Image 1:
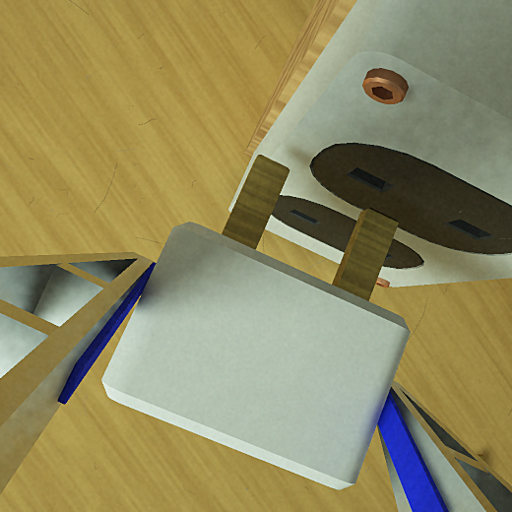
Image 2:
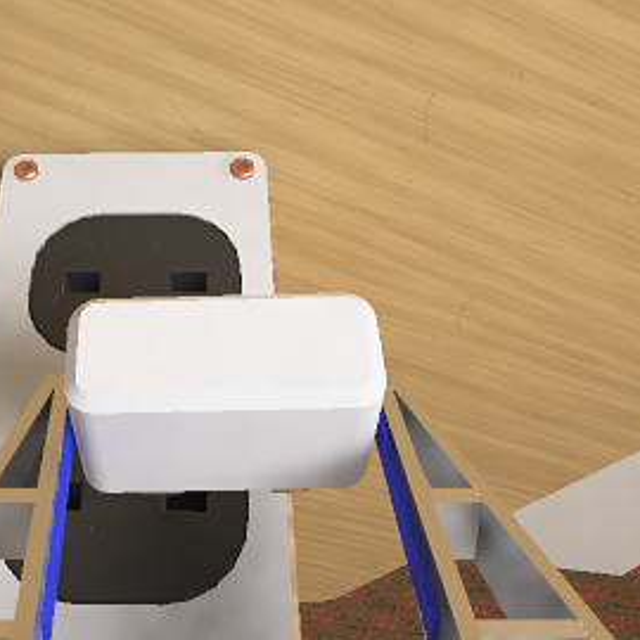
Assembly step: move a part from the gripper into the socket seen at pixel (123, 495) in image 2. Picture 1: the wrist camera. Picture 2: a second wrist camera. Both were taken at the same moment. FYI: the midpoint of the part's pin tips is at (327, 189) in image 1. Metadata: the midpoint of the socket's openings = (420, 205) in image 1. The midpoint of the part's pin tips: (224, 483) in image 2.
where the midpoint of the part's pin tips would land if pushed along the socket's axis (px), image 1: (337, 164)
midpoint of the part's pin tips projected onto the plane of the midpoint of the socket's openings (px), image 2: (224, 495)
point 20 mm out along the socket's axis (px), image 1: (383, 303)
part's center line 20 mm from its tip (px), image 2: (223, 430)
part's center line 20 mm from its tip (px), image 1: (285, 290)
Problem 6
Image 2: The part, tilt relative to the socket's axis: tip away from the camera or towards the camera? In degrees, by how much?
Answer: 0.0 degrees
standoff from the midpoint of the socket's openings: 5.2 mm
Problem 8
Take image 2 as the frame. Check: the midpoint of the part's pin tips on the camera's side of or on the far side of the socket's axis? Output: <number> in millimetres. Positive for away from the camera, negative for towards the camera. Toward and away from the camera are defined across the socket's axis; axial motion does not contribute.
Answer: -2.0
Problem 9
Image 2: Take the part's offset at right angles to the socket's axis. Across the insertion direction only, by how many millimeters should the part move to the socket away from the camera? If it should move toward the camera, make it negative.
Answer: +2.0 mm
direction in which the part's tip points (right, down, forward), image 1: [0.39, -0.90, 0.19]
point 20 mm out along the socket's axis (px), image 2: (113, 445)
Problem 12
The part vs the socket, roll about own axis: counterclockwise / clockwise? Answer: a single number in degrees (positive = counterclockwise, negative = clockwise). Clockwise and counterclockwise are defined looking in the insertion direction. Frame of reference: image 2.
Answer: +1.5
